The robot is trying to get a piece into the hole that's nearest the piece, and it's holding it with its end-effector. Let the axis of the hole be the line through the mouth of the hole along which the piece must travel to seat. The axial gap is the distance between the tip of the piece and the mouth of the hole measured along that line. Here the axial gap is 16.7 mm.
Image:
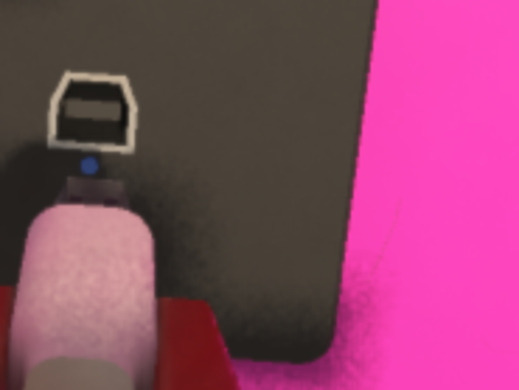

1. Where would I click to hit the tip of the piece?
x=92, y=209
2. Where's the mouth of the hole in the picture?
x=93, y=112
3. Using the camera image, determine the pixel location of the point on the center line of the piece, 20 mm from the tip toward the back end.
x=85, y=306
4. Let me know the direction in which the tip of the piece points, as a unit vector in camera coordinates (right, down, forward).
[0.02, -0.25, 0.97]
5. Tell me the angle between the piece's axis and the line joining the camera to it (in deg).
25
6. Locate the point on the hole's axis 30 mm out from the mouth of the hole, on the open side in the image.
x=83, y=225
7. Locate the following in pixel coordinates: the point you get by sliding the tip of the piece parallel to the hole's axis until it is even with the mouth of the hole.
x=97, y=149
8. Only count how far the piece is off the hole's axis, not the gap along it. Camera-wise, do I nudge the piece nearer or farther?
nearer
